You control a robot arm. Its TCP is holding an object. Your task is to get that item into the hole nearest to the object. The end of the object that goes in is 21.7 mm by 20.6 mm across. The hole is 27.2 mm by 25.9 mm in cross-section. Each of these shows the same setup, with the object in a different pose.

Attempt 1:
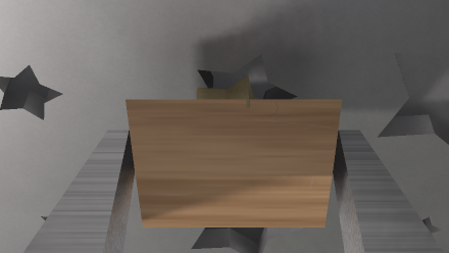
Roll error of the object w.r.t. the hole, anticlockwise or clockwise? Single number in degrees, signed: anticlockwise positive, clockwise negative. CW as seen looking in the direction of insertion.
0
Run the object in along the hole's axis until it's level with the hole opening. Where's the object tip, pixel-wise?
(233, 99)

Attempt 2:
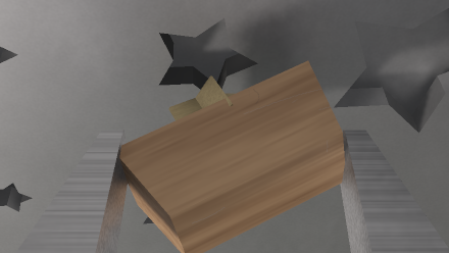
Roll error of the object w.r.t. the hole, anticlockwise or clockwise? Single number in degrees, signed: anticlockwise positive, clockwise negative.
15
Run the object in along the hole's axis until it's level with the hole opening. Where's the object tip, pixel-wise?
(205, 87)

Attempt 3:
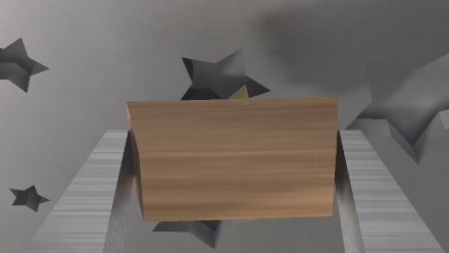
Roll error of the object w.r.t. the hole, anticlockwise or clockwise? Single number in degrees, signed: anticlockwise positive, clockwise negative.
7
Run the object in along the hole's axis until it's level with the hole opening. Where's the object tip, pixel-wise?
(231, 87)
